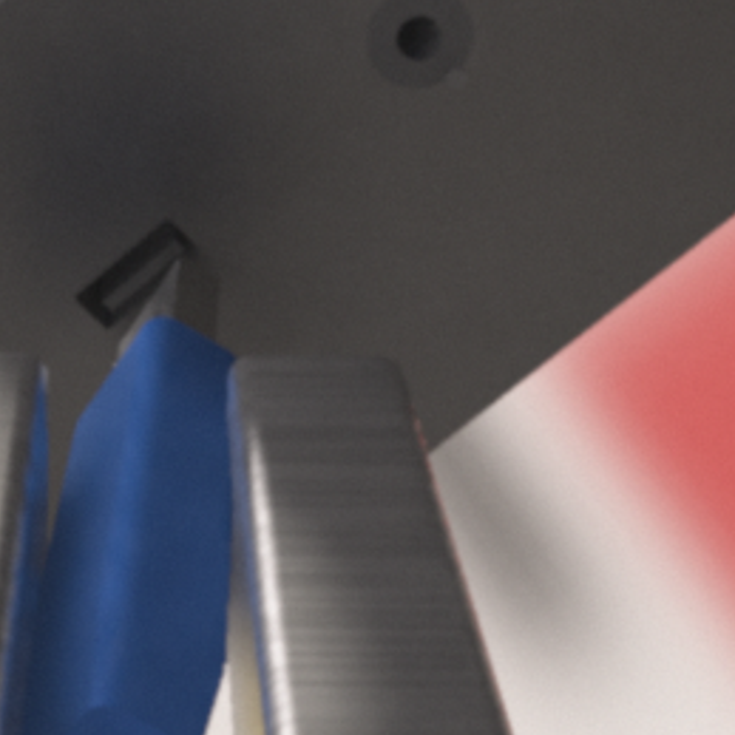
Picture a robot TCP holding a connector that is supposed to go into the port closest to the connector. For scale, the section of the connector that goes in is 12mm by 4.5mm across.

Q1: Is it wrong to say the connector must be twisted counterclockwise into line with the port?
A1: Yes
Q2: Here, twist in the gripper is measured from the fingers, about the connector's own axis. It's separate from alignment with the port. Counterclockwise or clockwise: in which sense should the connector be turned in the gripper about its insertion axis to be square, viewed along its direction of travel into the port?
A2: Counterclockwise
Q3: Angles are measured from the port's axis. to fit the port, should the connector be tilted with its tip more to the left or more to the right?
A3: left
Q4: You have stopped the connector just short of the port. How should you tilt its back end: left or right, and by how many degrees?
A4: Right, 7.8°
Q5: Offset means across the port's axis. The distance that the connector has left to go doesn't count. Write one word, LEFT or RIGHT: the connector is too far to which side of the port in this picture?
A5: RIGHT
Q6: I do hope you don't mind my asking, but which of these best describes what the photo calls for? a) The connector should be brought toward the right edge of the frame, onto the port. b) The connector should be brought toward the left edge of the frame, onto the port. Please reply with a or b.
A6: b
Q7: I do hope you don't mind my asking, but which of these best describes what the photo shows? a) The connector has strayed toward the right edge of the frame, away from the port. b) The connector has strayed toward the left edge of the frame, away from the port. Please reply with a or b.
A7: a
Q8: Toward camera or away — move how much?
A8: 3.7 mm toward the camera.
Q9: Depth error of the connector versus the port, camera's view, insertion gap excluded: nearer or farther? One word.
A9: farther
